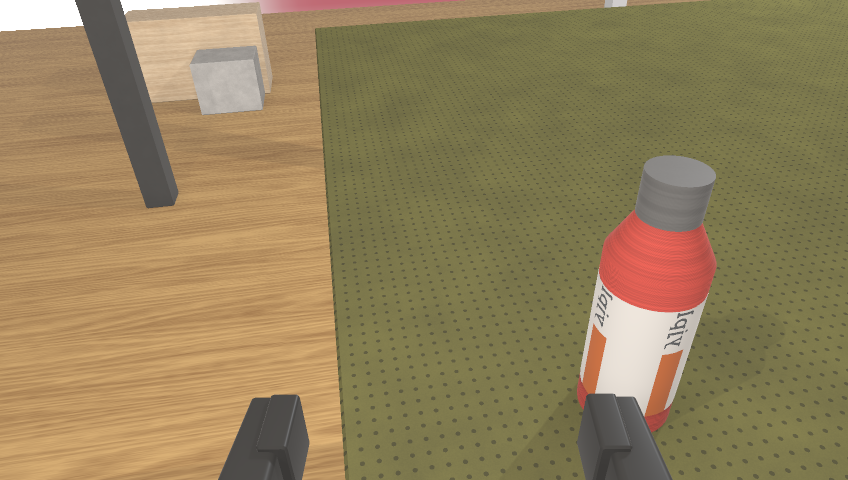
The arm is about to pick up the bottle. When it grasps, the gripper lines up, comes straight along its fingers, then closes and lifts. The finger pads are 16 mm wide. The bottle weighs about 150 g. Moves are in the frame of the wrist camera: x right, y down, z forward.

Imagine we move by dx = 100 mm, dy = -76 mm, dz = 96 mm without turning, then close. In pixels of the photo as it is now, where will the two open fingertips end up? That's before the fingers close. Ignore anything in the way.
(596, 162) and (762, 159)

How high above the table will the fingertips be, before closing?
146 mm

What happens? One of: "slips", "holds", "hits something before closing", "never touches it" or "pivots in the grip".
holds
